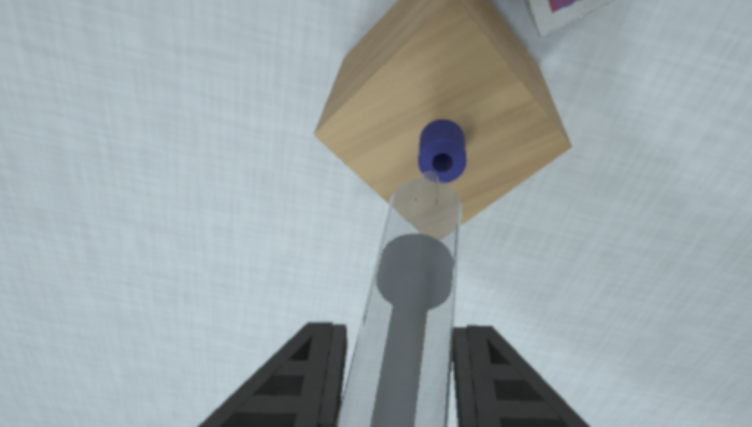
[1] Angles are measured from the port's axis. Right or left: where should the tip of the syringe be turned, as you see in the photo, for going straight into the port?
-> left

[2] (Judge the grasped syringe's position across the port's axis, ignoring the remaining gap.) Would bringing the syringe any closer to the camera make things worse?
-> Yes

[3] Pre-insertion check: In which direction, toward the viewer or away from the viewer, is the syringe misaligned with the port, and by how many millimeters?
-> Toward the viewer, 2 mm

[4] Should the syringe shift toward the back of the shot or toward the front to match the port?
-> Toward the back

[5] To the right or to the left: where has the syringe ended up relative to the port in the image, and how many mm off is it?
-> To the left, 3 mm
